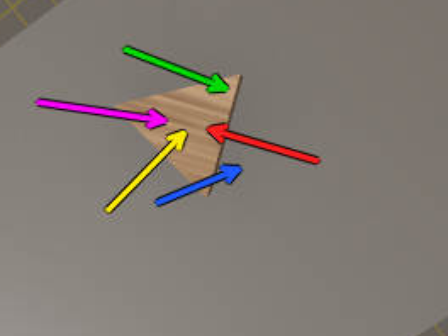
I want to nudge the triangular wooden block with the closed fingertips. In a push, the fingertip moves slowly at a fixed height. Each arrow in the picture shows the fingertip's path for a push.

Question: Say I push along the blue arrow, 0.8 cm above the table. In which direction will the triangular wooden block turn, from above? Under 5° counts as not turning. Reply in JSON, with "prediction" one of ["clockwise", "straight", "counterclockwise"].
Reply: {"prediction": "counterclockwise"}
